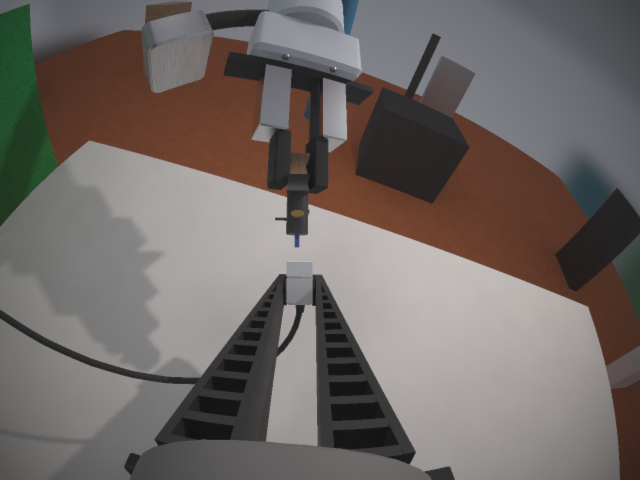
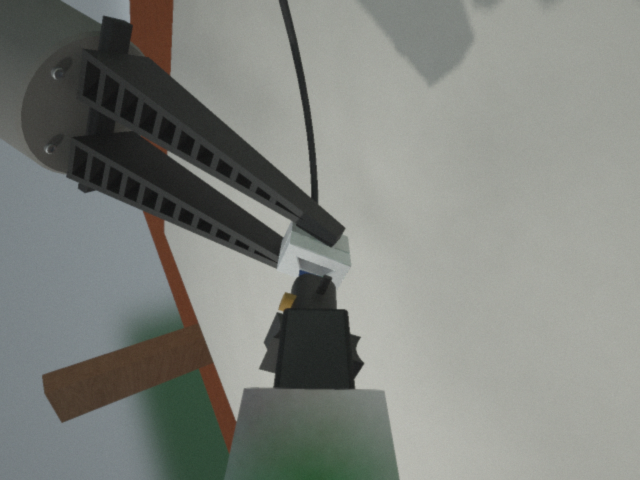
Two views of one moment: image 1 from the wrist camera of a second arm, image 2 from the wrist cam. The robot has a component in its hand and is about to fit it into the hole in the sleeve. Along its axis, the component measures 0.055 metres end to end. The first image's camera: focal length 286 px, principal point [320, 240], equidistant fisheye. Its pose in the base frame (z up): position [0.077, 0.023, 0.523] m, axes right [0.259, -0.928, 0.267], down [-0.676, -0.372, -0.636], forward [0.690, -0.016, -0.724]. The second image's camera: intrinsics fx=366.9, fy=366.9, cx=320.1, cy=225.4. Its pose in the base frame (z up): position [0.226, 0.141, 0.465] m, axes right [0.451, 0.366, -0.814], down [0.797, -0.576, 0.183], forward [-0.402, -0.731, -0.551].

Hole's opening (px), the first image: [300, 261]
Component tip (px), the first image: [296, 246]
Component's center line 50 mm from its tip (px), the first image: [298, 164]
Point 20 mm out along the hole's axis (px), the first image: [300, 227]
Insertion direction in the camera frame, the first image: [-0.01, 1.00, -0.09]
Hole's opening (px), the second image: [313, 268]
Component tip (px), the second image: [314, 277]
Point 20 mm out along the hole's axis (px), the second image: [312, 302]
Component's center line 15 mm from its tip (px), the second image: [313, 304]
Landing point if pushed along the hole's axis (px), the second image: [314, 264]
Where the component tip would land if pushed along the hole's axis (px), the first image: [296, 261]
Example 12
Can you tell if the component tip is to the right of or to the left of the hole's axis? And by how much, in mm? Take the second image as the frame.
Right, 0.1 mm
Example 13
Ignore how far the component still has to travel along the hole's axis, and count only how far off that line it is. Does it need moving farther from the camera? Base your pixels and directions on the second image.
Yes.
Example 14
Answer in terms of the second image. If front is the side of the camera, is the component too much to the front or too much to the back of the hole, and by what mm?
Too much to the front, 2.2 mm.
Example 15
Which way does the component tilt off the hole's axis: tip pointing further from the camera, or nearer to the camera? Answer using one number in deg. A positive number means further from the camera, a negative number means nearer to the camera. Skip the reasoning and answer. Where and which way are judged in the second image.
0.0
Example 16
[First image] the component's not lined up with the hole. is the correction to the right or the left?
to the right
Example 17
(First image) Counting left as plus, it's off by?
2.1 mm
